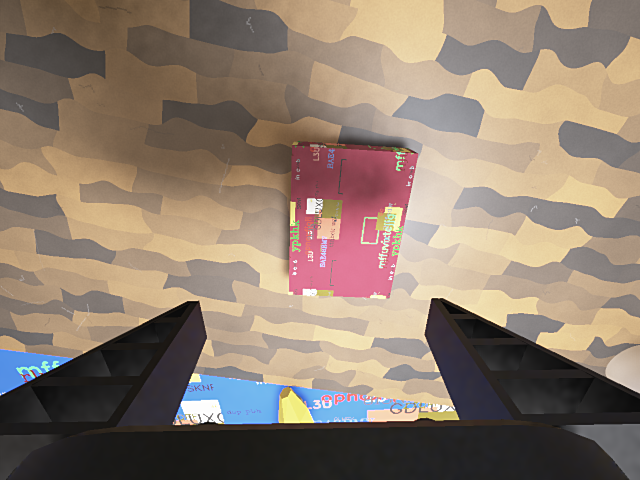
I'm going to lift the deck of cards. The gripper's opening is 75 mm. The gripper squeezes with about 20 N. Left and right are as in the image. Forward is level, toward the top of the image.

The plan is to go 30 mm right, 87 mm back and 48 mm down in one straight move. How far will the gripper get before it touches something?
All the way
